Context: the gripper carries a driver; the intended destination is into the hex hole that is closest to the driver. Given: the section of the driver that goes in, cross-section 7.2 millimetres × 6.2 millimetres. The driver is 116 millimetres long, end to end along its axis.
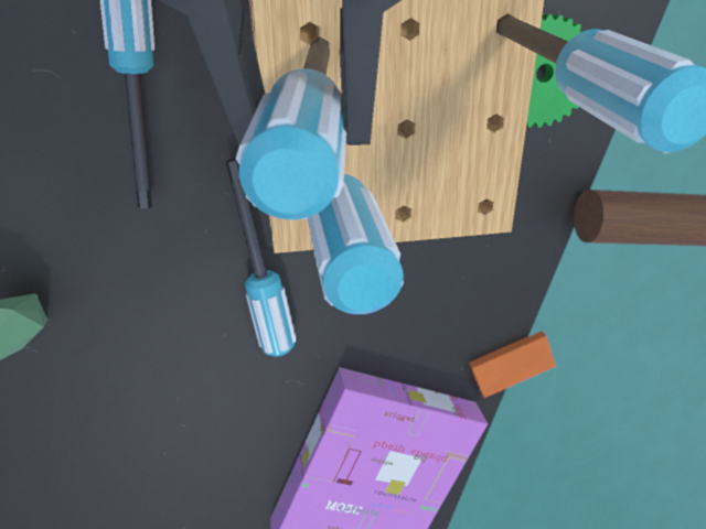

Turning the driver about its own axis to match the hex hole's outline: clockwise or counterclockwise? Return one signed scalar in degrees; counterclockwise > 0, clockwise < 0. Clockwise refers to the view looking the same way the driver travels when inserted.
-0.2
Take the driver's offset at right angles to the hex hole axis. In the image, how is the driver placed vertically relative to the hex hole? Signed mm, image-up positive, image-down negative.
-3.8 mm
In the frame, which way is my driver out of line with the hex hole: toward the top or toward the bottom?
bottom
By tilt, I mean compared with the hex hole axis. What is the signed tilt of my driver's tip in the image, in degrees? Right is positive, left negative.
10.0°
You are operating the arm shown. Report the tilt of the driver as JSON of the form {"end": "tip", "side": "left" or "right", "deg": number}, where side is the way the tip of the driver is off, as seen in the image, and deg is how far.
{"end": "tip", "side": "right", "deg": 10.0}
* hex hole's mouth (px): [309, 33]
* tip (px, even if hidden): [320, 47]
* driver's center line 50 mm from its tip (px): [311, 86]
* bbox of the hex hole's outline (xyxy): [300, 22, 319, 44]
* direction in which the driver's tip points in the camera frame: [0.01, -0.52, 0.85]
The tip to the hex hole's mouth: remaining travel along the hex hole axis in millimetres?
Can't tell exactly when looking along the axis: roughly 0 to 9 mm. A side view would help.
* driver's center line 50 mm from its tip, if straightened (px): [342, 85]
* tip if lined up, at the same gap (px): [311, 35]
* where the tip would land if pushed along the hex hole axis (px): [319, 44]
